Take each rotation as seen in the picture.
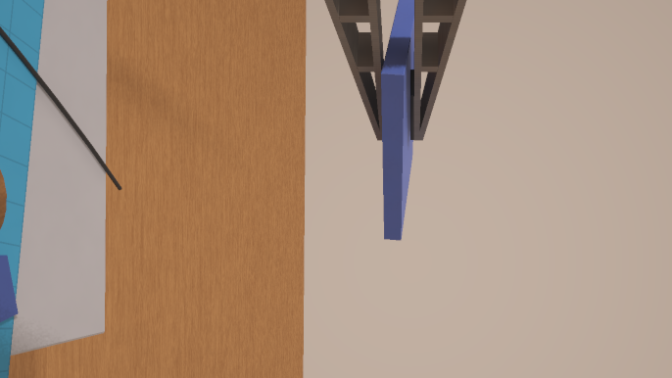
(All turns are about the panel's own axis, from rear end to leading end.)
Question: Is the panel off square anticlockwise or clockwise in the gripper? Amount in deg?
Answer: Clockwise, 5 deg

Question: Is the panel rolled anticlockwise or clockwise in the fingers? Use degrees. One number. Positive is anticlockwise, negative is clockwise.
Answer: -5
